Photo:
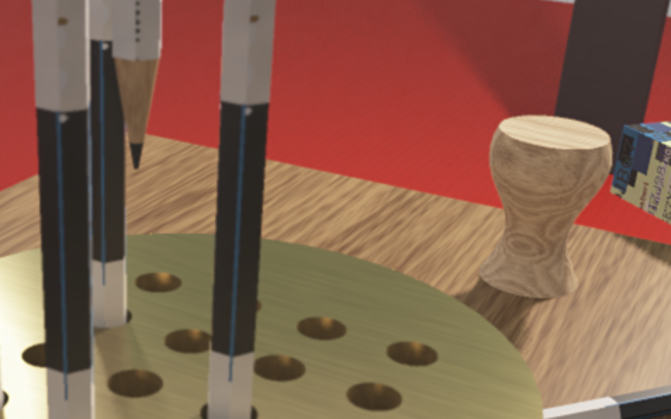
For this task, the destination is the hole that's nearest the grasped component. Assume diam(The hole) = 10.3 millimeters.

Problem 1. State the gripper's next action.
It's lined up and straight, so push it straight in.
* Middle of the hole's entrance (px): (135, 383)
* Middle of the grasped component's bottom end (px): (136, 168)
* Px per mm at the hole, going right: 5.5
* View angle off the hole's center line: 60°
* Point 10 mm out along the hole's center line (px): (135, 334)
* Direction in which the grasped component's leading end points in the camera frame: [-0.05, 0.89, 0.46]
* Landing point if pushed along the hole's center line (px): (135, 384)
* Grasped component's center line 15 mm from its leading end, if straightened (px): (136, 78)
